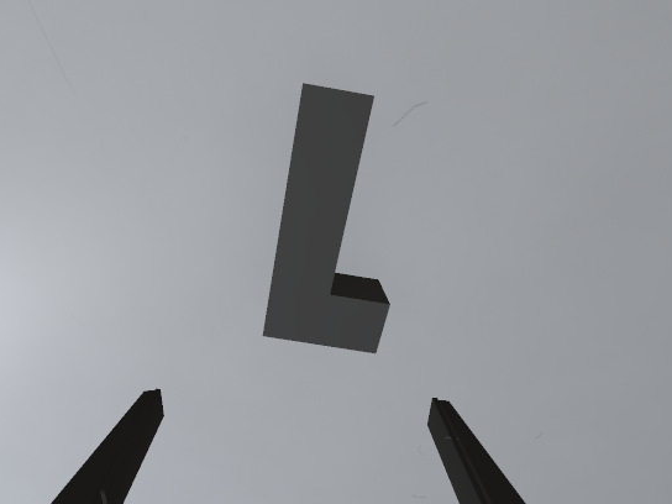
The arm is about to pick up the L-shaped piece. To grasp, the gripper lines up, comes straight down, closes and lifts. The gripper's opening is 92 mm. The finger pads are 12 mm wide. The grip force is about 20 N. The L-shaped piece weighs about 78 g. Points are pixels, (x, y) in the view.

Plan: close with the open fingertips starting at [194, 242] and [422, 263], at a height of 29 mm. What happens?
The fingers miss it, and close on air.
